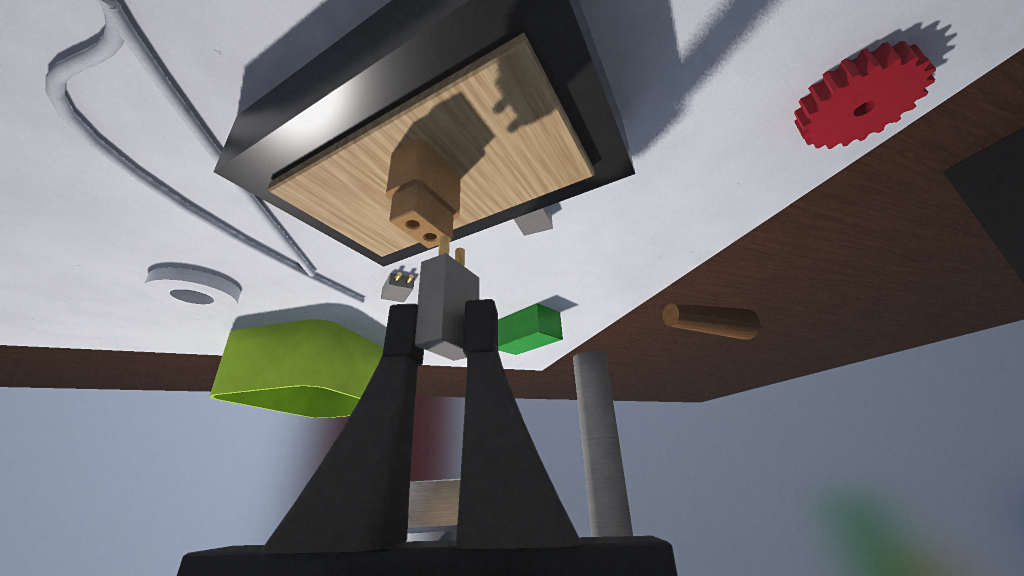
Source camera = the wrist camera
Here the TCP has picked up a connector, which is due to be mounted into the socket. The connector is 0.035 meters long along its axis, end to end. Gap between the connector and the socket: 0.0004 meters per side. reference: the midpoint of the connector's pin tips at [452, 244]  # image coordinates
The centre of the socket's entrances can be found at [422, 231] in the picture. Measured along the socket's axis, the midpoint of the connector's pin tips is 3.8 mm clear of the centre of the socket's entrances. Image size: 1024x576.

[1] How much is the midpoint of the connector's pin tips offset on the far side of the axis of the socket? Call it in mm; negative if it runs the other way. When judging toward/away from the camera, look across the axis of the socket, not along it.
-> 0.2
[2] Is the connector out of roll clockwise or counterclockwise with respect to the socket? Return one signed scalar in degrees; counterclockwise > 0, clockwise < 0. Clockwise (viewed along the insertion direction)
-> 0
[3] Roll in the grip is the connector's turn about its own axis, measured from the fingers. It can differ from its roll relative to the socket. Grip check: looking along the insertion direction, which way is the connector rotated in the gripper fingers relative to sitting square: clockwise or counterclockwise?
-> Counterclockwise
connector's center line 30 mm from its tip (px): [448, 334]
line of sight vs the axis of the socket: 55 deg
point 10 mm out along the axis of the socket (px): [419, 258]
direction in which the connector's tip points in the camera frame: [-0.04, -0.88, 0.47]
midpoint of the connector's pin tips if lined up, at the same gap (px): [421, 241]
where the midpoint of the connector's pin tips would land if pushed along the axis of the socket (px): [453, 234]
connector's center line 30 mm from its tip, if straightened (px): [449, 335]
